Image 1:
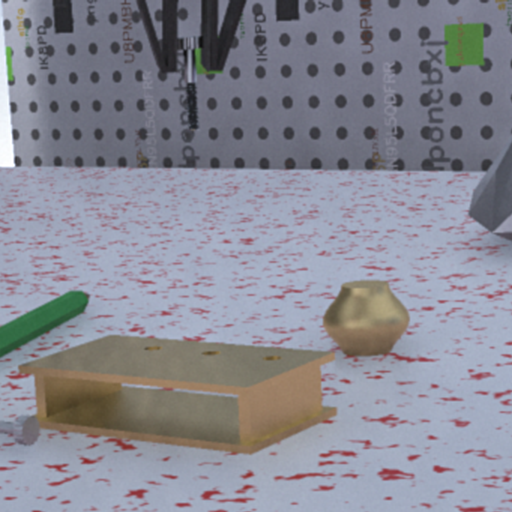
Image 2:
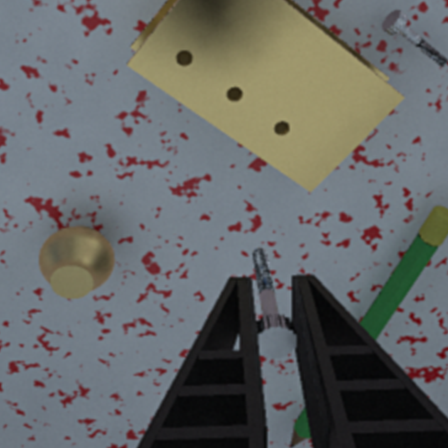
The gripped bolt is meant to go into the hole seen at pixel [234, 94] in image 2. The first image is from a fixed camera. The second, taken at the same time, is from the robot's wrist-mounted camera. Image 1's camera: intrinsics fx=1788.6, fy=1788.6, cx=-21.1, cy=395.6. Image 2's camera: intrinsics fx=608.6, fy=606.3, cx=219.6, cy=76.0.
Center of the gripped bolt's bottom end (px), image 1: (193, 129)
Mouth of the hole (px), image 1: (211, 353)
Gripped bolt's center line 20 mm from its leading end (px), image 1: (189, 47)
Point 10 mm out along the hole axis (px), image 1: (209, 313)
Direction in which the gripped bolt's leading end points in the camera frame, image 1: [0.08, 0.97, 0.22]
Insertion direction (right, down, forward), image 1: [0.08, 0.97, 0.22]
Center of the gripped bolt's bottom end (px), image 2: (259, 253)
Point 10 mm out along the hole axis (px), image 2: (237, 110)
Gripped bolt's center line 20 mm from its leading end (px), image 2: (273, 331)
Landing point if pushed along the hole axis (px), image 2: (235, 126)
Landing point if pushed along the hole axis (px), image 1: (205, 345)
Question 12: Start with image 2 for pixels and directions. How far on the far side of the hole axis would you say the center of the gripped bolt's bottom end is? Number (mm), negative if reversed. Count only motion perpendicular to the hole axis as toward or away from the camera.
10
